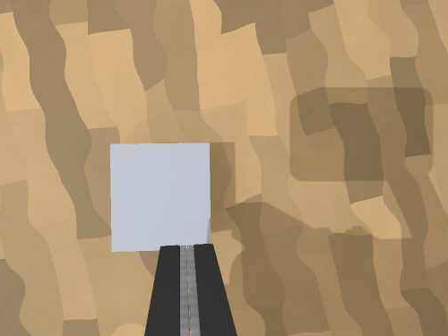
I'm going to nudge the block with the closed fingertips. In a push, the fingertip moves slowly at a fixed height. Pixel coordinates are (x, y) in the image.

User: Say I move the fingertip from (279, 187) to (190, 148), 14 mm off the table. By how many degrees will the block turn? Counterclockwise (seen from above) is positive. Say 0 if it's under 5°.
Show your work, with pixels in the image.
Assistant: In the image, it goes mostly left.
The center of mass is at (163, 194).
The push's line passes above the center of mass.
Pushing left, above the center of mass, turns it counterclockwise.
Answer: 15
